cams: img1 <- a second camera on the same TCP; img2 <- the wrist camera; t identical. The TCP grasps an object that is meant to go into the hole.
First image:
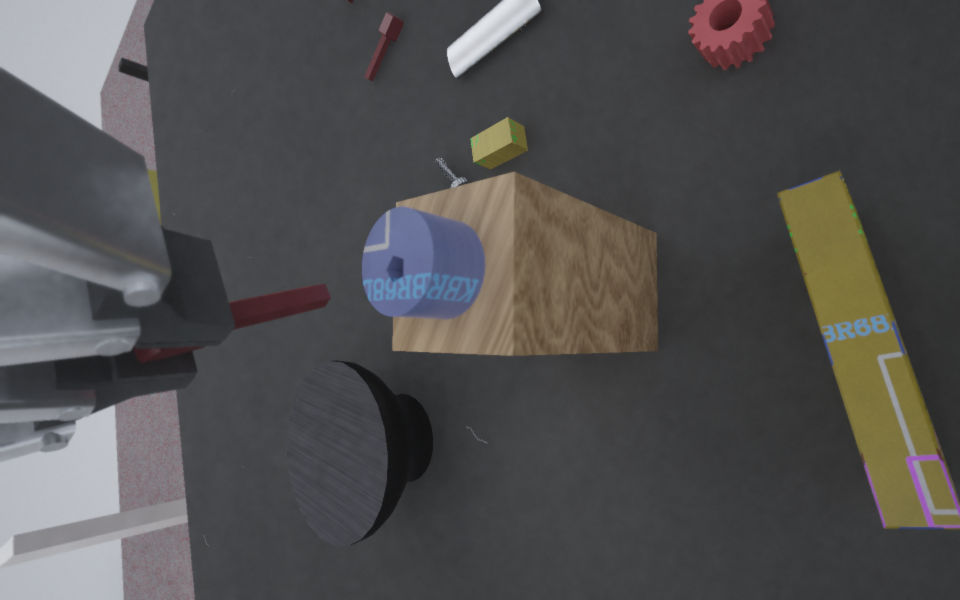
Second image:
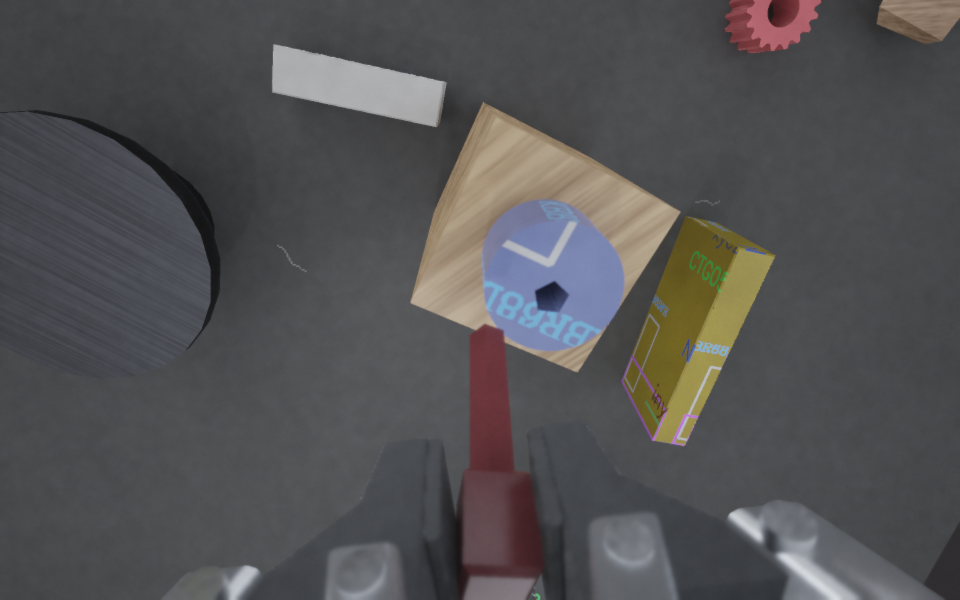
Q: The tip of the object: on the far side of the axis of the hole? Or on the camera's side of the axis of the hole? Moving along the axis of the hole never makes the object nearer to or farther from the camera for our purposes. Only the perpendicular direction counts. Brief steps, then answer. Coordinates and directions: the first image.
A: The first image: tip at (322, 294), hole at (395, 268)
The second image: tip at (487, 336), hole at (551, 297)
Let g be the gap along the axis, d the offset away from the first image's camera, and s the offset downward in the first image
s ≈ 9.4 mm
In the first image it looks 18.6 mm out along the axis: 0.78 g + 0.63 d - 0.03 s = 18.6
In the second image it looks 2.6 mm out along the axis: 0.42 g - 0.75 d + 0.51 s = 2.6
Solving: g = 15.0 mm, d = 11.3 mm
So: Far side

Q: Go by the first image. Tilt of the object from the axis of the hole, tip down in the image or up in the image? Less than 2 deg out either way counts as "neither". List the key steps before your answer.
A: Tip at (322, 294)
20 mm back along its center line: (255, 309)
If it were straight, that would be at (248, 288)
The difference has a component of 19.7 px down in the image
At about 4.13 px/mm, that's 19.7 / 4.13 = 4.8 mm
Its rear end leans asin(4.8 / 20) = 14° that way, so its tip points up in the image
So: Up

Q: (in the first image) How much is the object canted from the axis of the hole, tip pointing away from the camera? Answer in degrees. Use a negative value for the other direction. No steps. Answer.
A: 9

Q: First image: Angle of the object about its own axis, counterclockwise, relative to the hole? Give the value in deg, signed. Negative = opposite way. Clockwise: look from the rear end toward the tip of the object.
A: 18
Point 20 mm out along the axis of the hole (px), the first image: (333, 259)
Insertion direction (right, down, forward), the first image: [0.65, 0.07, 0.75]
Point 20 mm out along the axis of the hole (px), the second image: (567, 340)
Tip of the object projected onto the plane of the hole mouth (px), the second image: (485, 305)
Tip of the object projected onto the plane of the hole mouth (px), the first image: (367, 298)
